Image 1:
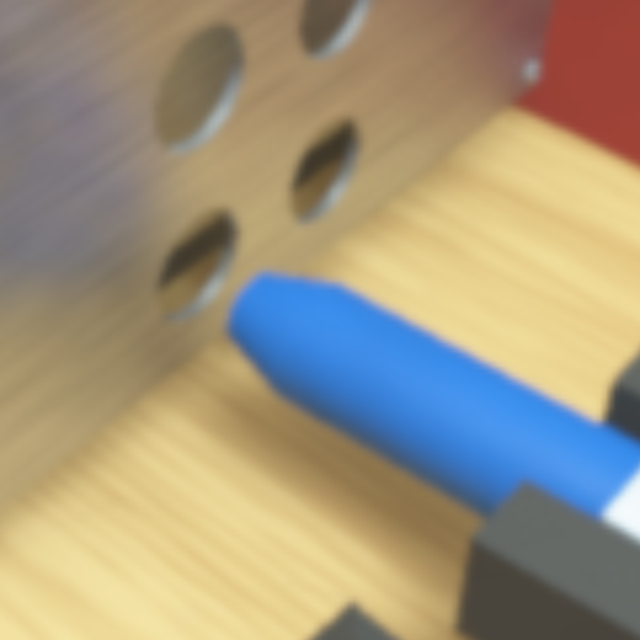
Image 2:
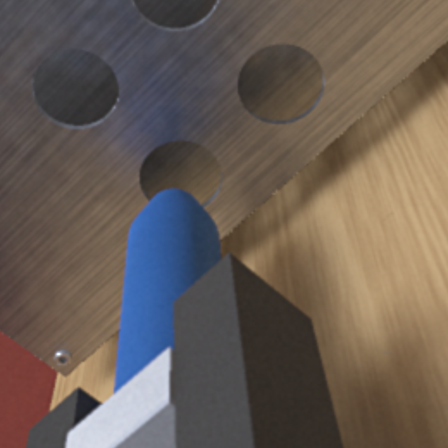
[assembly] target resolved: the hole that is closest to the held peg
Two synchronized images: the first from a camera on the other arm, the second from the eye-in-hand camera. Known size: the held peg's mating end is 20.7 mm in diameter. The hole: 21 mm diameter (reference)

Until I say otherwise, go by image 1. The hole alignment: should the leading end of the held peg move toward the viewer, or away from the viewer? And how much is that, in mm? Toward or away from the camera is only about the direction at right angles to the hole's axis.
1.6 mm away

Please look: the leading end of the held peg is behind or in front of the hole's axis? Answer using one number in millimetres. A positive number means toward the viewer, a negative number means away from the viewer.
1.6
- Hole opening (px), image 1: (198, 264)
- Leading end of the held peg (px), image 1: (251, 307)
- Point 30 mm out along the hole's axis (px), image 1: (343, 345)
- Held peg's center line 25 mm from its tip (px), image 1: (376, 378)
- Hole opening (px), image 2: (180, 177)
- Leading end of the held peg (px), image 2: (174, 211)
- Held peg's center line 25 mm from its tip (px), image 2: (173, 272)
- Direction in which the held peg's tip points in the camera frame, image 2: [0.00, -0.40, 0.91]
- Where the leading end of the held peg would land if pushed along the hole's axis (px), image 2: (174, 184)
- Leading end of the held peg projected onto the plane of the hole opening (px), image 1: (189, 272)

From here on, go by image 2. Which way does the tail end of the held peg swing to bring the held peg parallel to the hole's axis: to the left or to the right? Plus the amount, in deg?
0 degrees

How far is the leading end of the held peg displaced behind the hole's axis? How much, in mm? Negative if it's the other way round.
1.9

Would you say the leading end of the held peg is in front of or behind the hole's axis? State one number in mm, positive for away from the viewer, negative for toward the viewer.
1.9

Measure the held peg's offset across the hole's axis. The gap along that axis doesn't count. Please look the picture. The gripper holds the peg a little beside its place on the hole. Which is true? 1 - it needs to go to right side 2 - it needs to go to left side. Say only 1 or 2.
1

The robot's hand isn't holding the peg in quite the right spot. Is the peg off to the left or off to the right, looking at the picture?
It's off to the left.
